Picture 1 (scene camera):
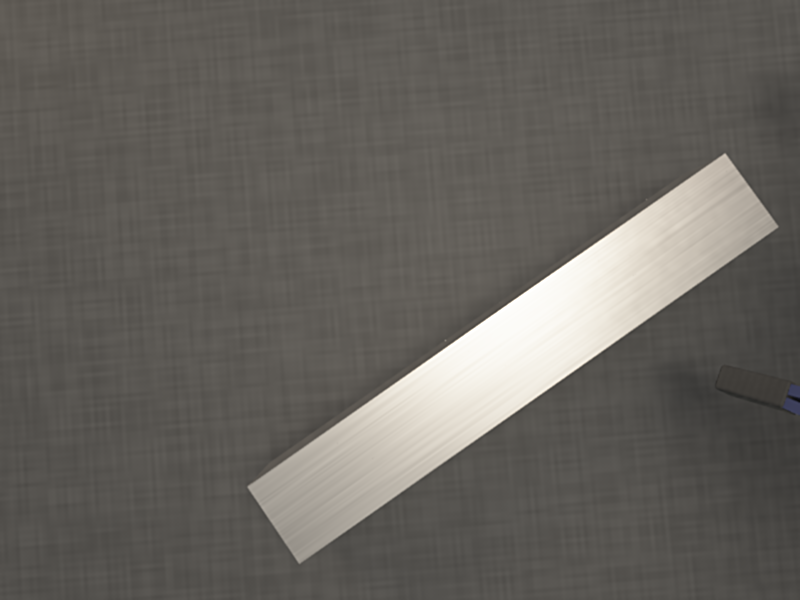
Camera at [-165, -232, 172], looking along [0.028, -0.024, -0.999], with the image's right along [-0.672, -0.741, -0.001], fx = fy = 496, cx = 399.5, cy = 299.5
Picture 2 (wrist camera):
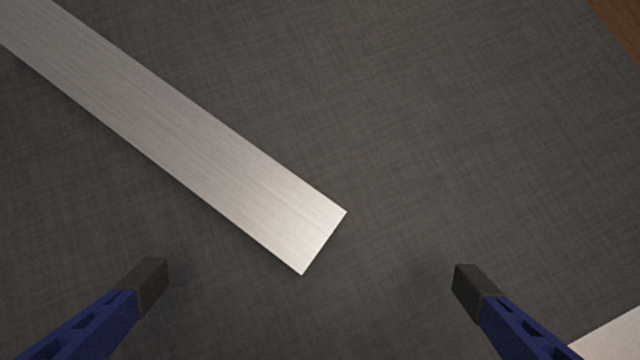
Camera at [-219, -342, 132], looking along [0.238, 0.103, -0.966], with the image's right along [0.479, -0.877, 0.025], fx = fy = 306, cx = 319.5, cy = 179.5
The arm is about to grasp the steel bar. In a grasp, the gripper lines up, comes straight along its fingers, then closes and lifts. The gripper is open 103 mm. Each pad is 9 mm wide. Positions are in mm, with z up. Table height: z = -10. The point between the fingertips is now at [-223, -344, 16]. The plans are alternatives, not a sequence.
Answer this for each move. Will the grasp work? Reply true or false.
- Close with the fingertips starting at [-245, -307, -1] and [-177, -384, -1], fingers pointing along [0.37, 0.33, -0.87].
false
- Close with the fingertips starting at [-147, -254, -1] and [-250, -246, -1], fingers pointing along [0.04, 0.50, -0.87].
true
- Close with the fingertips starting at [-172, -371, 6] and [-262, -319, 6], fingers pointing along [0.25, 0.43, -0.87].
false
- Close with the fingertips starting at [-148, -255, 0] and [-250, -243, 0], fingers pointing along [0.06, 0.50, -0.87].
true
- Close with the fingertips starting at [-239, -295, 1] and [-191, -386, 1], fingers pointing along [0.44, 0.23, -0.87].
false
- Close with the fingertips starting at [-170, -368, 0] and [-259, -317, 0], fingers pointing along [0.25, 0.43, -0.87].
false
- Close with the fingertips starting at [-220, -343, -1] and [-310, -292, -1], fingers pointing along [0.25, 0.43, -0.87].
false
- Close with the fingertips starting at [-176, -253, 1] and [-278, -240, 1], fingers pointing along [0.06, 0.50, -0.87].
true
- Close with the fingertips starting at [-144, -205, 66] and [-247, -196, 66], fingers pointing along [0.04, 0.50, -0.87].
false
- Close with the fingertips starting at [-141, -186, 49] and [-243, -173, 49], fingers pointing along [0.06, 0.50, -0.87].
false
